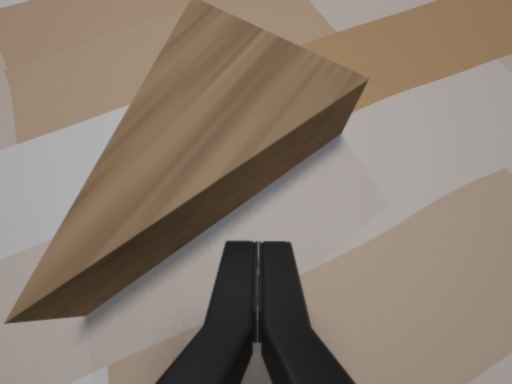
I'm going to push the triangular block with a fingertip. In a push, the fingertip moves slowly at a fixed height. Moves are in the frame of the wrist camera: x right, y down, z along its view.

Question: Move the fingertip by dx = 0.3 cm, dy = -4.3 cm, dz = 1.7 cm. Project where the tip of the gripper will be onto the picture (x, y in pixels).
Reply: [264, 138]

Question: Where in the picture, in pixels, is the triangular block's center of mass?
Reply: [215, 132]

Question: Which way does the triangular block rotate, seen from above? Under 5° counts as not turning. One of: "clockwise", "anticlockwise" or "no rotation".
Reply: anticlockwise
